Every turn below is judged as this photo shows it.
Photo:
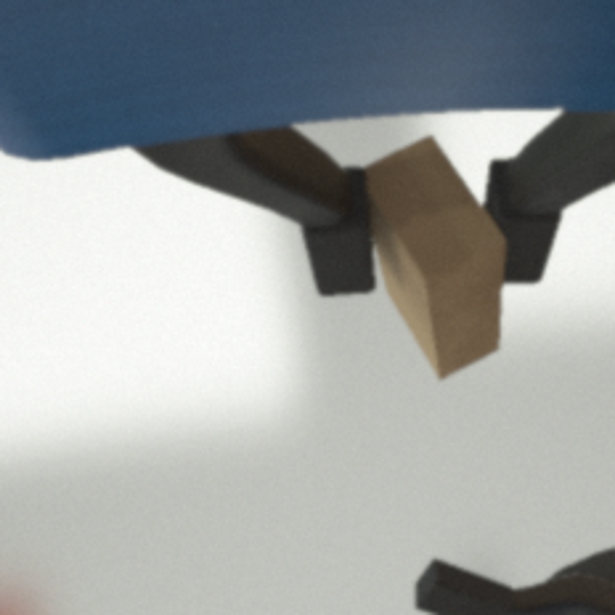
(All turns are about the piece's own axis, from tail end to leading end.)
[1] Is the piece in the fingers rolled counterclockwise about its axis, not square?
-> yes
